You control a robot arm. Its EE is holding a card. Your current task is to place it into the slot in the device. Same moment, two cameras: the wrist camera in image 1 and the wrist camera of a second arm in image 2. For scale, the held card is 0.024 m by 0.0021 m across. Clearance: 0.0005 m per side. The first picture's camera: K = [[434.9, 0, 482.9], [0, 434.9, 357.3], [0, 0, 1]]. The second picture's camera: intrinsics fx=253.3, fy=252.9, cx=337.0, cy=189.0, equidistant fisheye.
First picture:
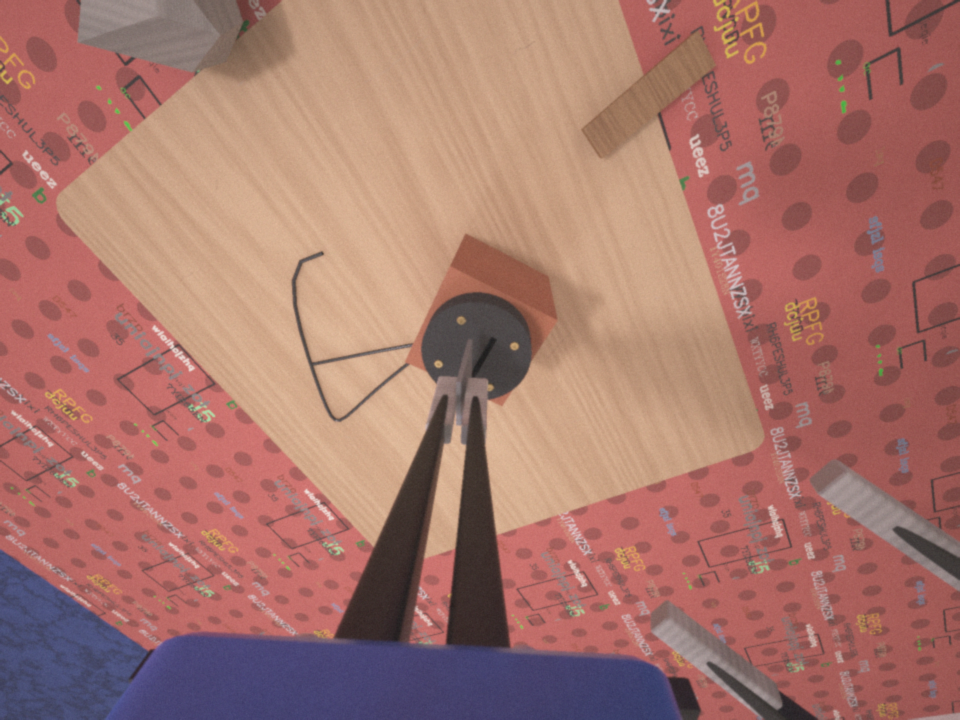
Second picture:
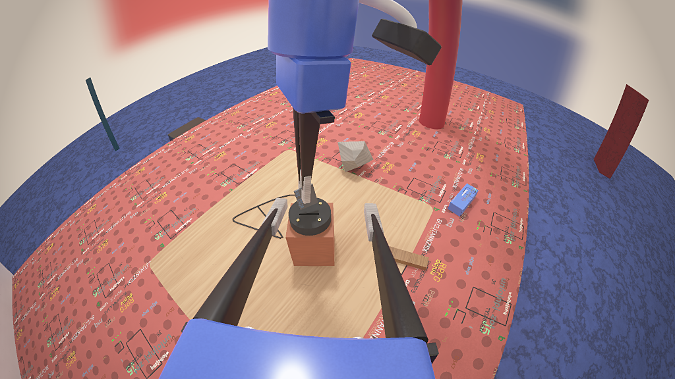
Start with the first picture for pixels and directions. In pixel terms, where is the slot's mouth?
(482, 358)
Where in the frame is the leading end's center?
(469, 360)
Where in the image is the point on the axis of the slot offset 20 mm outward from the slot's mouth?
(479, 379)
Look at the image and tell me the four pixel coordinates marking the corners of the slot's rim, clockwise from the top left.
(491, 336), (497, 339), (474, 378), (469, 375)
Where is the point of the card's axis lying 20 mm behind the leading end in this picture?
(463, 386)
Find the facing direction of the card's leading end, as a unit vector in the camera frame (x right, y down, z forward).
[0.12, -0.57, 0.81]
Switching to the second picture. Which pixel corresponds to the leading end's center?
(309, 205)
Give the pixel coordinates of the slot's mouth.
(309, 214)
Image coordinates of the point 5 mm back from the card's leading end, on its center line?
(308, 203)
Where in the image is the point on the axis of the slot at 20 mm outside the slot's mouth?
(307, 203)
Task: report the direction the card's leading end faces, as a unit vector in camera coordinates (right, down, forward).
[0.14, 0.72, 0.68]
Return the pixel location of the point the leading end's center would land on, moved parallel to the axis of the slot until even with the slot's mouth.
(309, 210)
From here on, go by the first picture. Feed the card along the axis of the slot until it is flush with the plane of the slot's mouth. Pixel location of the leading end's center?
(471, 352)
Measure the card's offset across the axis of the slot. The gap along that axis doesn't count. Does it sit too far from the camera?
No.
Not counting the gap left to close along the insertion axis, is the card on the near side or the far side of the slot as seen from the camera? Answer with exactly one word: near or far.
near
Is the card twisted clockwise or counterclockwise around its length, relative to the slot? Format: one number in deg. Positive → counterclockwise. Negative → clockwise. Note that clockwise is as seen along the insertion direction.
+24
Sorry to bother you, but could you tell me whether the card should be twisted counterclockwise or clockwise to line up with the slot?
Clockwise
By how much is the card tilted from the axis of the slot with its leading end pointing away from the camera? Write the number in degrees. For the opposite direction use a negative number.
-7
